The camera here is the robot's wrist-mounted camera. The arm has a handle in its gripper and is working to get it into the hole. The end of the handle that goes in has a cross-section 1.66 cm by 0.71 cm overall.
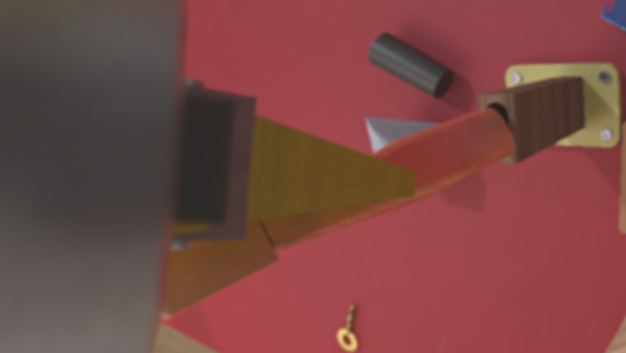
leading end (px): [502, 129]
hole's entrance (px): [497, 129]
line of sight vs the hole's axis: 28°
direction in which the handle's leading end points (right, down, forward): [0.57, -0.34, 0.75]
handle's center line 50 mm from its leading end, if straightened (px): [414, 164]
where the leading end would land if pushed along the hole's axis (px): [503, 129]
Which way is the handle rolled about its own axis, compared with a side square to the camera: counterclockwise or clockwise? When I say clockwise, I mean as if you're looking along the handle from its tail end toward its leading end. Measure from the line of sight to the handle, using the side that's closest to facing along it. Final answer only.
counterclockwise
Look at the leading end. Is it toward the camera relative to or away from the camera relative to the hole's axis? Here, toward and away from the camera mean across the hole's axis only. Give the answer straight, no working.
toward
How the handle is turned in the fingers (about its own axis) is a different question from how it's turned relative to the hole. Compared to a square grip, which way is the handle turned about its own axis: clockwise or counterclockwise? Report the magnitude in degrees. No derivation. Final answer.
counterclockwise, 27°
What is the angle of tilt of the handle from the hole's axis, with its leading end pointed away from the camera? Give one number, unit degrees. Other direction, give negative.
-2
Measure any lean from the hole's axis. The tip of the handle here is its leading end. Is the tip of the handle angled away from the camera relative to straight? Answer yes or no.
no
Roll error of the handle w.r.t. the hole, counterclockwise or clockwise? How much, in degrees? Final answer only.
counterclockwise, 27°
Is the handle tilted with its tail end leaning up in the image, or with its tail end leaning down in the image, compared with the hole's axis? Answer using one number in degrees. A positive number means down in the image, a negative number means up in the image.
+1
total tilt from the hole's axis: 2°
